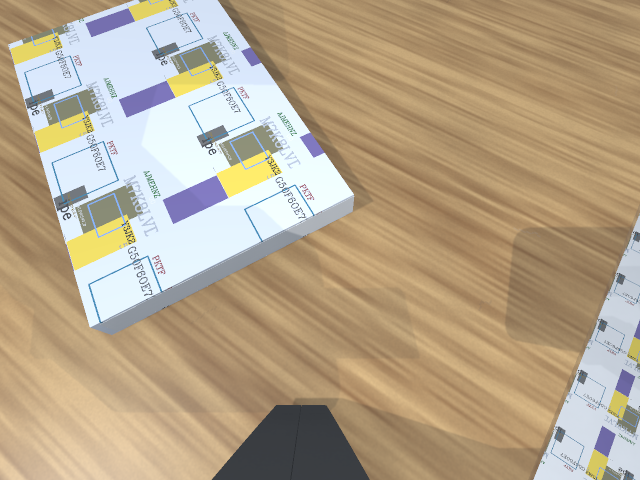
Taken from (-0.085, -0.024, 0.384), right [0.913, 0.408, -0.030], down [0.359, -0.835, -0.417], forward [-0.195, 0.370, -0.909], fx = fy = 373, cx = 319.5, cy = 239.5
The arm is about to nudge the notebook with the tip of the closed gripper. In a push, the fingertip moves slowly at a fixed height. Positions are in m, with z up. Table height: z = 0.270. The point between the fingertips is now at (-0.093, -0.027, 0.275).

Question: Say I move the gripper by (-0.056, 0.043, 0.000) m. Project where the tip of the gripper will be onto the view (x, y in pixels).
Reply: (206, 209)

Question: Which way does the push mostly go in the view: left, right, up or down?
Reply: up

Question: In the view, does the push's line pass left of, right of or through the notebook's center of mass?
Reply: Through it

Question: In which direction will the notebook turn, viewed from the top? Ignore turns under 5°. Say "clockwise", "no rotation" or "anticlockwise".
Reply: no rotation
